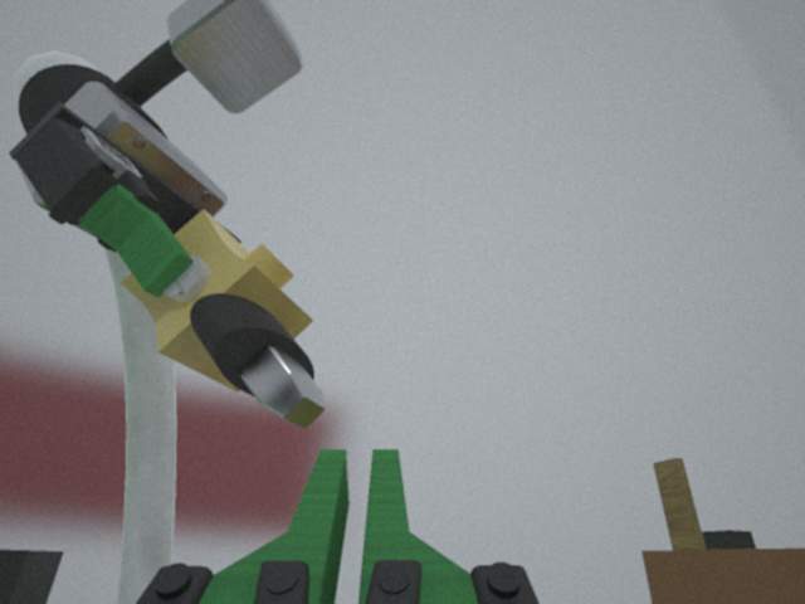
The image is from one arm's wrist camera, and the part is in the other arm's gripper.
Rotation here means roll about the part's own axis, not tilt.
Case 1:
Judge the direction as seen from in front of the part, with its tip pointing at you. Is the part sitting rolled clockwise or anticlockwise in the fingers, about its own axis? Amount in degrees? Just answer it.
clockwise, 6 degrees
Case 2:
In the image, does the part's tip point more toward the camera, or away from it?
toward
